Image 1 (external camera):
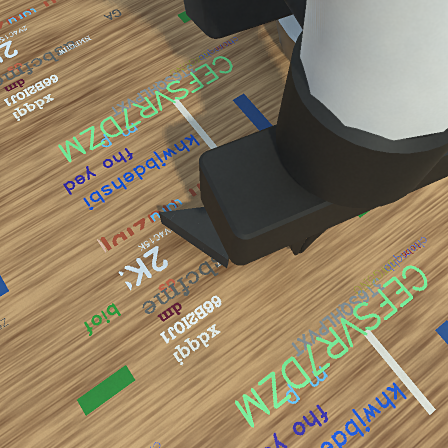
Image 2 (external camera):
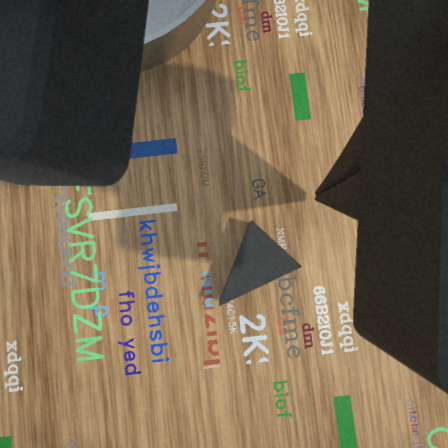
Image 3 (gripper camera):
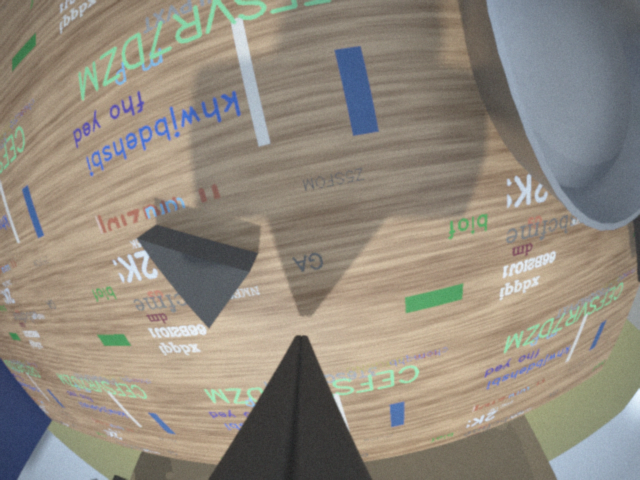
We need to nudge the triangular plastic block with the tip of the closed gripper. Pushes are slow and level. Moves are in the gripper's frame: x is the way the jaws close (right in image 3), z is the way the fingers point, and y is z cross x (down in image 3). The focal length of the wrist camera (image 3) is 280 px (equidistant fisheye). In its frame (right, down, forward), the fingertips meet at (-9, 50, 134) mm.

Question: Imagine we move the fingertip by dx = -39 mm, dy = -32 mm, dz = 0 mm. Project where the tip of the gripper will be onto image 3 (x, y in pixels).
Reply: (214, 283)

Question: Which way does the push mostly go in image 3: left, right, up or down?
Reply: left

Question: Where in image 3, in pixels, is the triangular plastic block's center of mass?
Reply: (202, 272)

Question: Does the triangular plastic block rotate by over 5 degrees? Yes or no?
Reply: No
